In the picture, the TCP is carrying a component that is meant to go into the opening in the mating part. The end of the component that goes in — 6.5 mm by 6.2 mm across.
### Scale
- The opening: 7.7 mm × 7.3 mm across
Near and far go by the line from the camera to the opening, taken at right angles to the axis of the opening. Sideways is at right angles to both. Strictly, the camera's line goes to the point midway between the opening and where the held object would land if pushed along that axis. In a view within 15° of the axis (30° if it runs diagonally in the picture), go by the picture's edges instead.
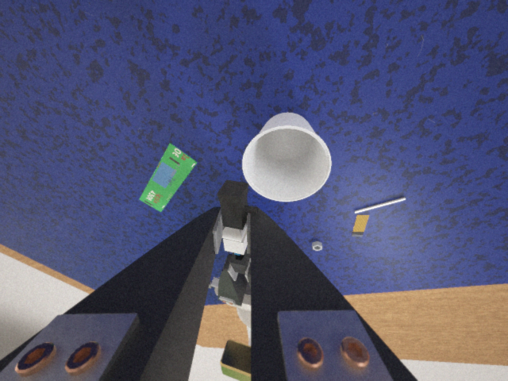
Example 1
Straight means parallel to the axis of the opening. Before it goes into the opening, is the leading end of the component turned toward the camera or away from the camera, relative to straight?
toward
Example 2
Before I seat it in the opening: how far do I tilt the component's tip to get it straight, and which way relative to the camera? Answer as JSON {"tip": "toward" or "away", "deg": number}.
{"tip": "away", "deg": 8.6}
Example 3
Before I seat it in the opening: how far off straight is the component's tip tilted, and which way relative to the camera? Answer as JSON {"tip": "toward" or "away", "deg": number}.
{"tip": "toward", "deg": 8.6}
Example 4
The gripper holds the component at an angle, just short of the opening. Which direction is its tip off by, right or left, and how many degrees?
Left, 10.8 degrees
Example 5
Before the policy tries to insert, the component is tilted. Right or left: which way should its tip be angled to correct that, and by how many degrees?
Right, 10.8 degrees
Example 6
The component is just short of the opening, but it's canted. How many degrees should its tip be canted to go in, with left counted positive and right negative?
-10.8°
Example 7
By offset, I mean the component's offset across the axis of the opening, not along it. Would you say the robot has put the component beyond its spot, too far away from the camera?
No
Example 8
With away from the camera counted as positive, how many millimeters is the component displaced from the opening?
-2 mm
